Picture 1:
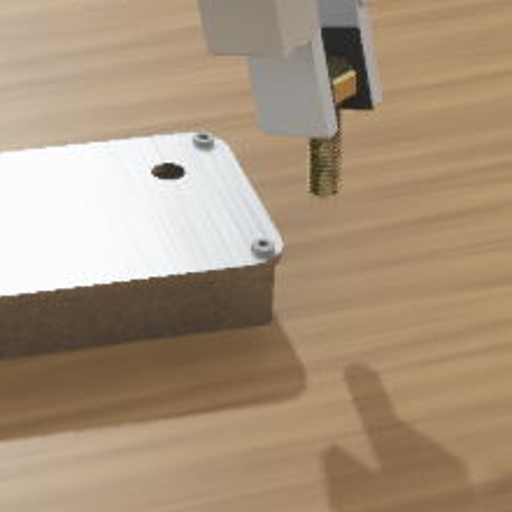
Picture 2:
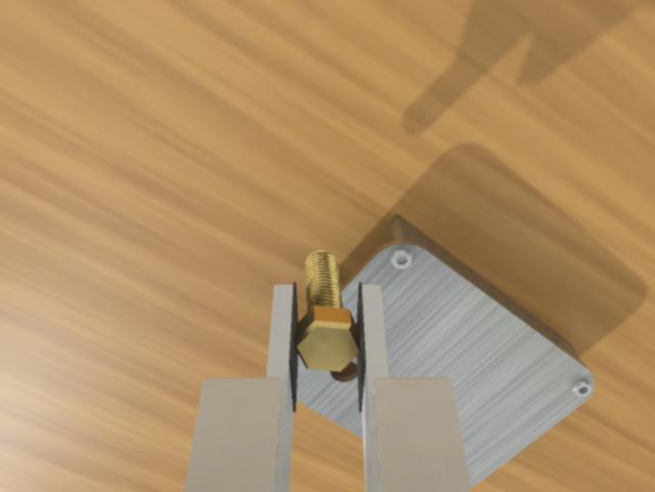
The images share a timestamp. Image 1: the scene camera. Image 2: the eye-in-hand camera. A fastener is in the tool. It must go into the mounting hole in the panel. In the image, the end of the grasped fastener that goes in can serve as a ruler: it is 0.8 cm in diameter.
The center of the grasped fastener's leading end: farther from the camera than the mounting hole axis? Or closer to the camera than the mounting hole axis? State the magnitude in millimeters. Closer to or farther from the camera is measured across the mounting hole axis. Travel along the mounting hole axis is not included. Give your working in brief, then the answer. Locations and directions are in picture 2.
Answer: Picture 2: leading end at (321, 263), mounting hole at (344, 371)
Picture 1: leading end at (323, 190), mounting hole at (168, 171)
Let g be the gap along the axis, d the offset away from picture 2's camera, and s the offset to the right in picture 2
s ≈ -5.5 mm
In picture 2 it looks -26.1 mm out along the axis: 0.65 g + 0.76 d + 0.02 s = -26.1
In picture 1 it looks 35.8 mm across the axis (right is positive): -0.82 d - 0.58 s = 35.8
Solving: g = 6.5 mm, d = -39.8 mm
Answer: closer, 39.8 mm
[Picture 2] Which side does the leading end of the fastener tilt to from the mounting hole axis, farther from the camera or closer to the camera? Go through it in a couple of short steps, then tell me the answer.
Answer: Leading end at (321, 263)
30 mm back along its center line: (327, 342)
If it were straight, that would be at (320, 337)
The difference has a component of 5.2 px farther from the camera
At about 4.0 px/mm, that's 5.2 / 4.0 = 1.3 mm
Its tail end leans asin(1.3 / 30) = 2° that way, so its leading end points closer to the camera
Answer: closer
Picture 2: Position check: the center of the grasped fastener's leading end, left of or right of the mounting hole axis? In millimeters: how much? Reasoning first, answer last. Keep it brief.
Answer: Leading end at (321, 263), mounting hole at (344, 371)
Gap along the axis ≈ 6.9 mm
Pushed straight in, it lands at (321, 249)
Its miss has a component of 20.3 px left
Scale that way ≈ 3.67 px/mm
Offset = 20.3 / 3.67 = 5.5 mm
Answer: left, 5.5 mm
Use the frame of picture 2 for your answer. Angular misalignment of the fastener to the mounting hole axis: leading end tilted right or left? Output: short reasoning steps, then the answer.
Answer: Leading end at (321, 263)
30 mm back along its center line: (327, 342)
If it were straight, that would be at (320, 337)
The difference has a component of 7.5 px right
At about 4.96 px/mm, that's 7.5 / 4.96 = 1.5 mm
Its tail end leans asin(1.5 / 30) = 3° that way, so its leading end points left
Answer: left
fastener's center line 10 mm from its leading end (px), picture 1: (323, 153)
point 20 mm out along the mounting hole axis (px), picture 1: (170, 97)
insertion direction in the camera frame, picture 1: [-0.02, 0.82, 0.57]
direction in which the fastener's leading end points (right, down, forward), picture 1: [0.05, 0.81, 0.58]
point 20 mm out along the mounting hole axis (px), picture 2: (346, 422)
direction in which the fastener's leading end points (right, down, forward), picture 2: [-0.05, -0.51, 0.86]
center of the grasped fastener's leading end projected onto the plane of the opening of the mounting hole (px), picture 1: (321, 216)
